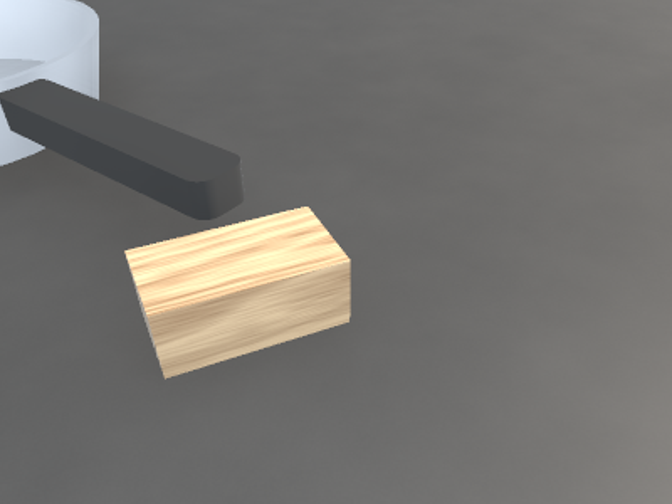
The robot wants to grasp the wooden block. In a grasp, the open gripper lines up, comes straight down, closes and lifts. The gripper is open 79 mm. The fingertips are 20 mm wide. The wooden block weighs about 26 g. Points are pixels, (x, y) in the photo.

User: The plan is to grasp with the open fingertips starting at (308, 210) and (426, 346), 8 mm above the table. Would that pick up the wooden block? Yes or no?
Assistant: No
